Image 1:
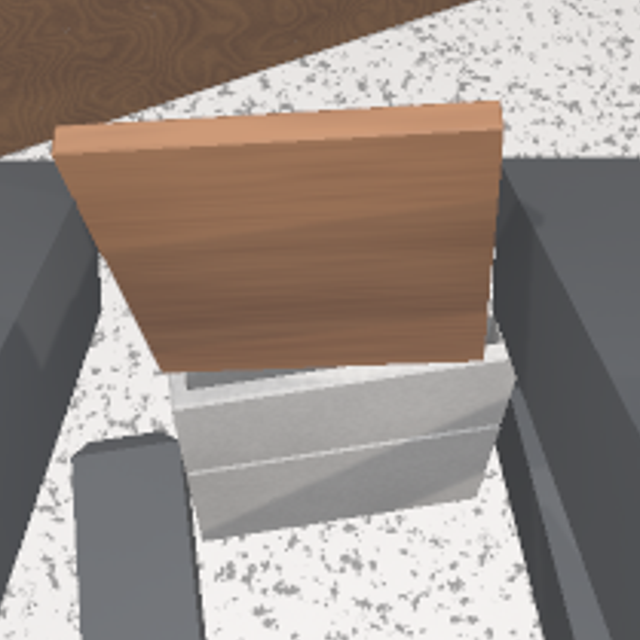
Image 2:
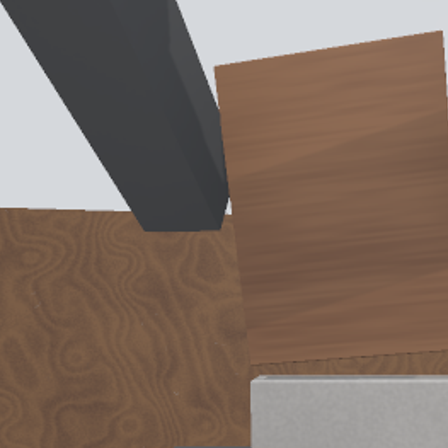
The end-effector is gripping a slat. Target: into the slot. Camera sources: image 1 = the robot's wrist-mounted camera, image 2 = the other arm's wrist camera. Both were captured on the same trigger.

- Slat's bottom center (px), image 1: [320, 356]
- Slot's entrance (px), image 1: [342, 351]
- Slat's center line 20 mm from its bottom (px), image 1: [303, 273]
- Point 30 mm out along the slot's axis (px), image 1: [350, 206]
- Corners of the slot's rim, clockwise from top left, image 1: [183, 360], [493, 314], [502, 342], [186, 390]
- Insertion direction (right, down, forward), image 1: [0.03, 0.64, 0.77]
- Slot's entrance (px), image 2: [374, 377]
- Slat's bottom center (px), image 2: [356, 357]
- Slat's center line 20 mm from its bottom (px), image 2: [343, 227]
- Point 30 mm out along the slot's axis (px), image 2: [374, 184]
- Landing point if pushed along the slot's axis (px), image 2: [356, 378]
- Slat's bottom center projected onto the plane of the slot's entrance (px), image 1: [320, 369]
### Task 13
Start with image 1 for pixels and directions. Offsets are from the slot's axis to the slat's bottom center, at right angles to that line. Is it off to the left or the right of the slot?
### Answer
left
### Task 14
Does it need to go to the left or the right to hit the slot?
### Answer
right
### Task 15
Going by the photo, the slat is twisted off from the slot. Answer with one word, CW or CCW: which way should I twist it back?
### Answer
CCW
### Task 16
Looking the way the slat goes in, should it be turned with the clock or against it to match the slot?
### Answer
Against it
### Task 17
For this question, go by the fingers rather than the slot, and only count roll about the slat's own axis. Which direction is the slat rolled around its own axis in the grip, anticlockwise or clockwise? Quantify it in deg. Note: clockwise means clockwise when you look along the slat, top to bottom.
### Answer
0.1 degrees anticlockwise
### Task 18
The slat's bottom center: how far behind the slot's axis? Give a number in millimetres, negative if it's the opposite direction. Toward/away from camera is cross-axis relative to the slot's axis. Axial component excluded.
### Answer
-2.2
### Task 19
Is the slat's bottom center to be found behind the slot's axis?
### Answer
No
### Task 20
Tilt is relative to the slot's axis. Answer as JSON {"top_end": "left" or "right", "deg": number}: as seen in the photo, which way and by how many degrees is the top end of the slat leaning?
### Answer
{"top_end": "left", "deg": 4.8}
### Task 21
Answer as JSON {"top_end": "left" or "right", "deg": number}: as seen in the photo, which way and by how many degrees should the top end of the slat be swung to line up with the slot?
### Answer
{"top_end": "right", "deg": 4.8}
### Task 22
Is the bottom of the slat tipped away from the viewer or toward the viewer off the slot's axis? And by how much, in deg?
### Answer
3.1 degrees away
